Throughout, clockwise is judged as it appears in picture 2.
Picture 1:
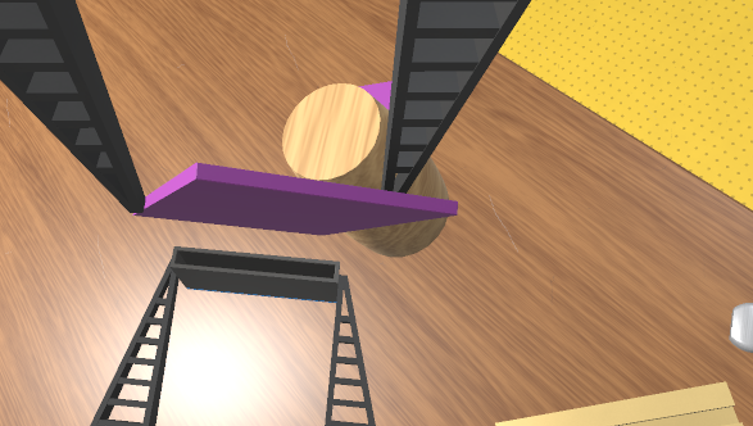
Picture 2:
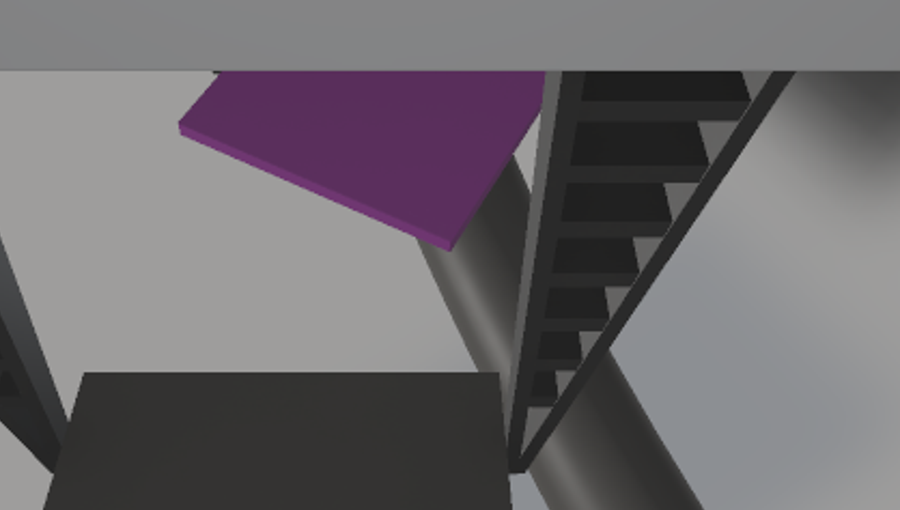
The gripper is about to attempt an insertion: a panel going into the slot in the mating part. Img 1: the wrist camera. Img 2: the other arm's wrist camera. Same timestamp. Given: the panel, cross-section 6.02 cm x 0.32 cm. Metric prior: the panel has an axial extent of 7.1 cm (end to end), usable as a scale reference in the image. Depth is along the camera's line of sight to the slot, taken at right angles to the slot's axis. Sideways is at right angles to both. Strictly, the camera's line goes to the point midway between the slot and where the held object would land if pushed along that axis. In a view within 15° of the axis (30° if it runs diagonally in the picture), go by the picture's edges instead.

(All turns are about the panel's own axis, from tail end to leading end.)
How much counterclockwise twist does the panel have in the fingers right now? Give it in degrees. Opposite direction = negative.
3.9
